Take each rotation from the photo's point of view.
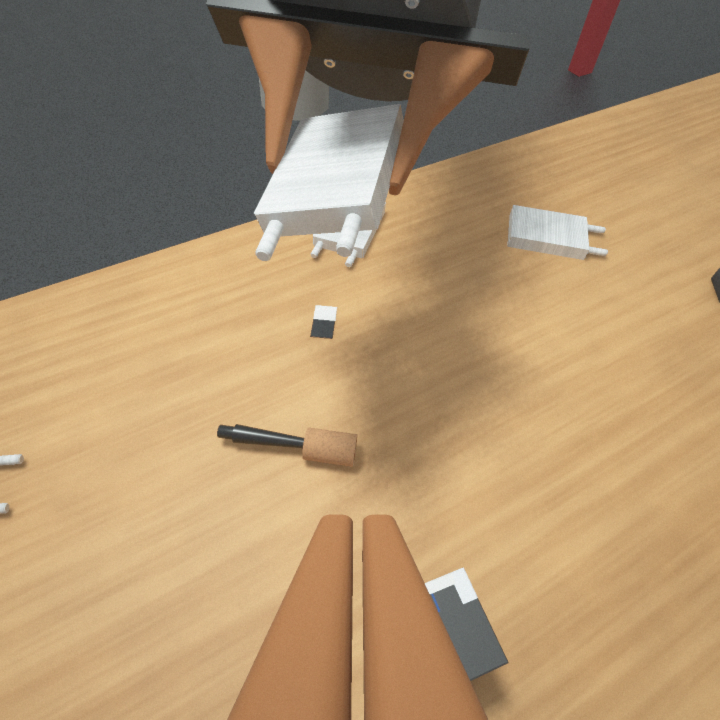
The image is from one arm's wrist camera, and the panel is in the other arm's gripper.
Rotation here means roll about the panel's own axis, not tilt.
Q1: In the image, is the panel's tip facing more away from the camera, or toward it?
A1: toward

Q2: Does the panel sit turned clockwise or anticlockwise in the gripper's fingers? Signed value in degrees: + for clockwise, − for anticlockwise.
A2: -17
